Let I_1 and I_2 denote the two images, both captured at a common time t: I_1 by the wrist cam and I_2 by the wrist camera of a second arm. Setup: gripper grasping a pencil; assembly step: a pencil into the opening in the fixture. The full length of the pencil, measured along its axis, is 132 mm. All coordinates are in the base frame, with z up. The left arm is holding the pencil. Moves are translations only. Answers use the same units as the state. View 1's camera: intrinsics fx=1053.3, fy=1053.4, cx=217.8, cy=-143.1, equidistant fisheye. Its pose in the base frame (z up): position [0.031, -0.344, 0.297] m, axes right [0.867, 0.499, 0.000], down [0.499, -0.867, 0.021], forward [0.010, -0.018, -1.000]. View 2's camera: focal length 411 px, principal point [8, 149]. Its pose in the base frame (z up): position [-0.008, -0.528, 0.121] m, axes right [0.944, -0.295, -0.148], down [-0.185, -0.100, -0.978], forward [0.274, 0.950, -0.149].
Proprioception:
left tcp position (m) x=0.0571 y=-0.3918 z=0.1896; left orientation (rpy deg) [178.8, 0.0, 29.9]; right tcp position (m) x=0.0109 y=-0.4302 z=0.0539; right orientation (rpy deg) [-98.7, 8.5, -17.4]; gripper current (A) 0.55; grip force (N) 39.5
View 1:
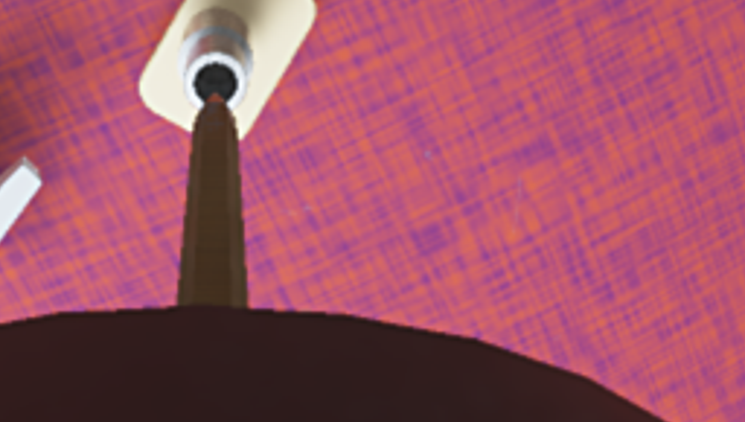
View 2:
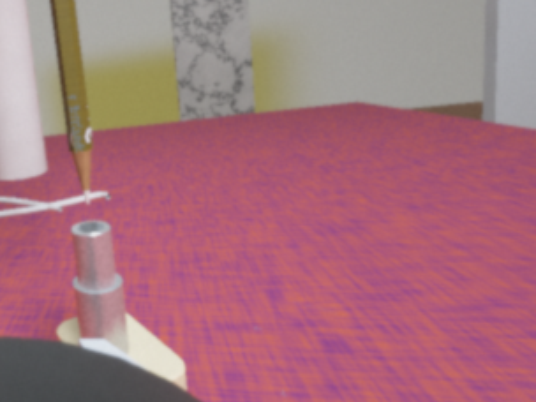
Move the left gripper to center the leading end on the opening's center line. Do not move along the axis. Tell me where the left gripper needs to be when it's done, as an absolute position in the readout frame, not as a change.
x=0.0570 y=-0.3917 z=0.1896
